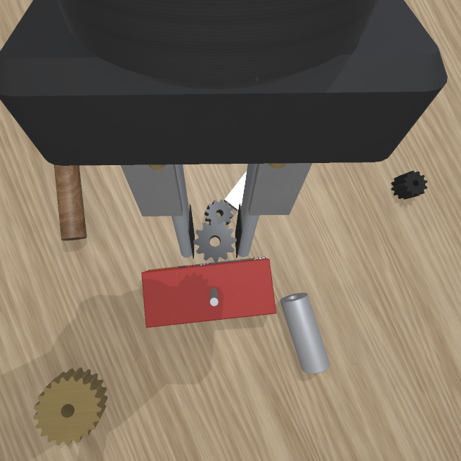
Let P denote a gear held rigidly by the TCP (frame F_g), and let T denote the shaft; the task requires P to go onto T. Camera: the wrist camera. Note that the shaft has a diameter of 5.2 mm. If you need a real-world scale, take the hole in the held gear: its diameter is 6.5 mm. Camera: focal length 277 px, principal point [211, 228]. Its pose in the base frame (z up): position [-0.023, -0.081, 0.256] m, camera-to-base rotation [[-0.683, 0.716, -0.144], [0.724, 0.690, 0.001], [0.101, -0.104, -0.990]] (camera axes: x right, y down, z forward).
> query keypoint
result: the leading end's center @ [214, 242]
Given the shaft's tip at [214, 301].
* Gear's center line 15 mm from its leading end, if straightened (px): [214, 241]
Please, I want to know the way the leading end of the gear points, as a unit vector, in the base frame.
[-0.08, 0.07, -0.99]
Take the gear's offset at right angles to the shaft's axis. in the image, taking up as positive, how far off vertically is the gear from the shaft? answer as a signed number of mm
+38 mm
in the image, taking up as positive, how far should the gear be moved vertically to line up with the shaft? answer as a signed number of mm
-38 mm
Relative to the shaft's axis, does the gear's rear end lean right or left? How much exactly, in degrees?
0.0°
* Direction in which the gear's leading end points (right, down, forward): [0.00, 0.09, 1.00]
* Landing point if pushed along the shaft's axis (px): [214, 242]
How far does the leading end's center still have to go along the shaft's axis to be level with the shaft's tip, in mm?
Unclear from nearly end-on: roughly 0 to 7 mm. A look from the side would settle it.
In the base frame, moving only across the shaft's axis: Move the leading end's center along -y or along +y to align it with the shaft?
+y
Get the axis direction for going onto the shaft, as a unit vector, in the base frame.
[-0.08, 0.07, -0.99]
